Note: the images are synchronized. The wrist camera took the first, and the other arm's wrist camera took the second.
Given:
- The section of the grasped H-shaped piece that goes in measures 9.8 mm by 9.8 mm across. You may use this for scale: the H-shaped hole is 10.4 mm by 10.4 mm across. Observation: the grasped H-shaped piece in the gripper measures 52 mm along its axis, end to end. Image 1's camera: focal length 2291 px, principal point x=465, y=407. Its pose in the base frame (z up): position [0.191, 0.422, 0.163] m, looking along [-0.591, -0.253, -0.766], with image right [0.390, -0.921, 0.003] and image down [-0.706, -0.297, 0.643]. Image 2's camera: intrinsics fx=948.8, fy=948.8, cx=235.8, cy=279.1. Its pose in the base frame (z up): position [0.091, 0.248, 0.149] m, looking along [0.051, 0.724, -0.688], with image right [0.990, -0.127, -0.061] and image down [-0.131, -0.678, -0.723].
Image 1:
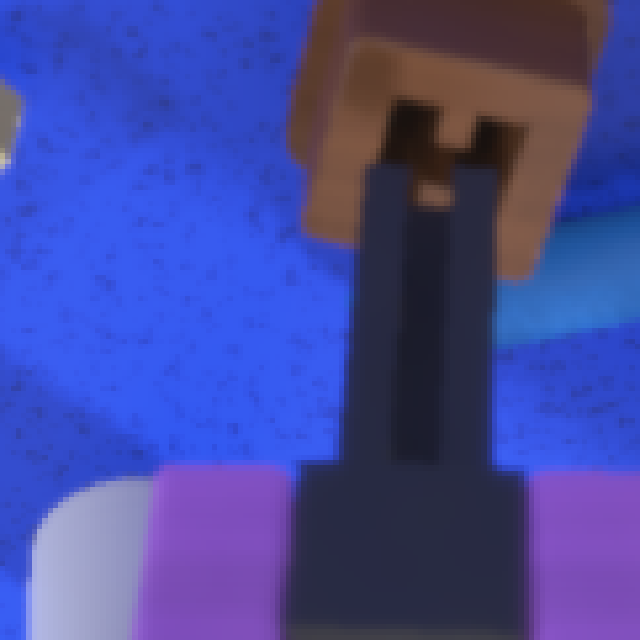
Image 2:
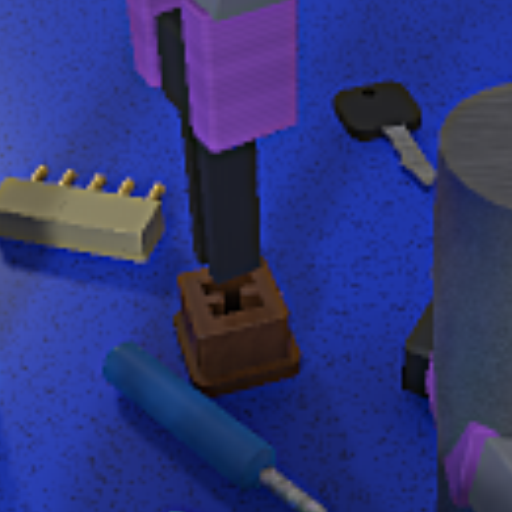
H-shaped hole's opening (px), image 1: x=444, y=167
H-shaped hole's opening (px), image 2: x=231, y=293
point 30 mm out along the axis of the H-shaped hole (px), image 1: x=442, y=419
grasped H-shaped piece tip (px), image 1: x=430, y=217
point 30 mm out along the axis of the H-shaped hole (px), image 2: x=220, y=173
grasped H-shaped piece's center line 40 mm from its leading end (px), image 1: x=409, y=583
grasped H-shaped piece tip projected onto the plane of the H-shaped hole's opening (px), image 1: x=430, y=164
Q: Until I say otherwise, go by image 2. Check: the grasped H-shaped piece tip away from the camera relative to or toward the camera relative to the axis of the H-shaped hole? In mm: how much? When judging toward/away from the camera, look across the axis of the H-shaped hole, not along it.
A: away, 1.0 mm
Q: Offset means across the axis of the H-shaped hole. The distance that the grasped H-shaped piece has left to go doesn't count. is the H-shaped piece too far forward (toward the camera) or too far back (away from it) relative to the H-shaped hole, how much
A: too far back, 1.0 mm
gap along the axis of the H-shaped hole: 7.0 mm
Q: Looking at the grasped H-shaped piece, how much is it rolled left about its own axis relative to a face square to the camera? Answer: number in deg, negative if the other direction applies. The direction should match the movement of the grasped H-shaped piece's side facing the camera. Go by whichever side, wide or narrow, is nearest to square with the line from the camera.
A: -25
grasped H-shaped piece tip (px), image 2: x=227, y=264
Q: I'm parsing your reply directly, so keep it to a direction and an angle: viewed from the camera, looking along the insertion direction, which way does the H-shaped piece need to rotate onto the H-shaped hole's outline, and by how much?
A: clockwise 13°
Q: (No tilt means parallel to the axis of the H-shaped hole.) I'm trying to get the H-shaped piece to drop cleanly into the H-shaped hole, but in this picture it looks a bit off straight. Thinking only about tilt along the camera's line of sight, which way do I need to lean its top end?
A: Toward the camera
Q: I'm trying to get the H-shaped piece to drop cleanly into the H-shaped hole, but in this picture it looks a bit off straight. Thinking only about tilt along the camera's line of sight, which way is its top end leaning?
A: Away from the camera
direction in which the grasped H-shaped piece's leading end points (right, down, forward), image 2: [0.05, 0.75, 0.66]
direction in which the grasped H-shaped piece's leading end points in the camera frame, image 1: [0.02, -0.62, 0.78]
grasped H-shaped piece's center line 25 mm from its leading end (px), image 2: x=220, y=158
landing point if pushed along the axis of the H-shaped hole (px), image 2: x=230, y=290
